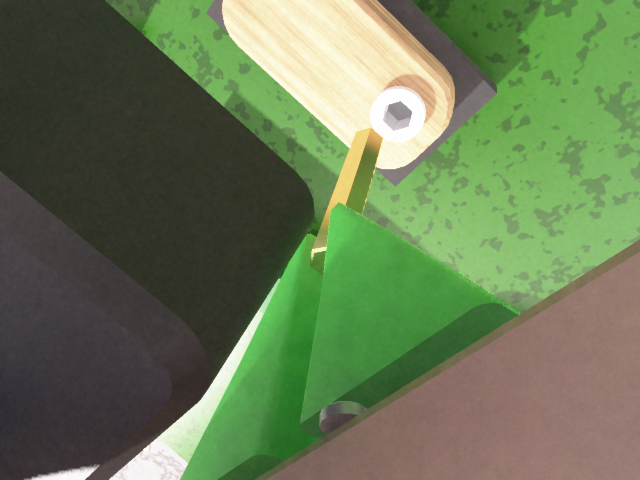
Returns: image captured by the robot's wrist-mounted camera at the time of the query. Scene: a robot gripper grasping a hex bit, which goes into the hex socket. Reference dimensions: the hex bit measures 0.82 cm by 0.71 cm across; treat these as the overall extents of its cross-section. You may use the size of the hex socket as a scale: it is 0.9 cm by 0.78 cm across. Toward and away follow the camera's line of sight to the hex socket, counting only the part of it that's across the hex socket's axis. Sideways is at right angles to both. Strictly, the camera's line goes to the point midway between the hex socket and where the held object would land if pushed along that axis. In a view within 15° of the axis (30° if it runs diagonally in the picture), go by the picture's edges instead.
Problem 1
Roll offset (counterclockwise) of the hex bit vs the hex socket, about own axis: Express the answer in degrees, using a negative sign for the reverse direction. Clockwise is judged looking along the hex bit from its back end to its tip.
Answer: 0

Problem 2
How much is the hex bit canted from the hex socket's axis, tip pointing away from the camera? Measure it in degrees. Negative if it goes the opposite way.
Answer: -6

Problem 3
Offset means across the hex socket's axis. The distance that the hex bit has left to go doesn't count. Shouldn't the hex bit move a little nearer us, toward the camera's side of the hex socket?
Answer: Yes

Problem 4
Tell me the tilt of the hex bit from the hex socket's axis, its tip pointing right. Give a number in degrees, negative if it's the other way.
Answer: -5

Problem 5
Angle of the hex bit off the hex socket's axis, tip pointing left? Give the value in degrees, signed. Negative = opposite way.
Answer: 5
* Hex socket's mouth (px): (397, 116)
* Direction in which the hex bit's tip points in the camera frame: [0.22, -0.61, 0.76]
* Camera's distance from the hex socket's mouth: 15.4 cm
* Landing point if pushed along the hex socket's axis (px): (379, 119)
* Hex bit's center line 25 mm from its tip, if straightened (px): (347, 179)
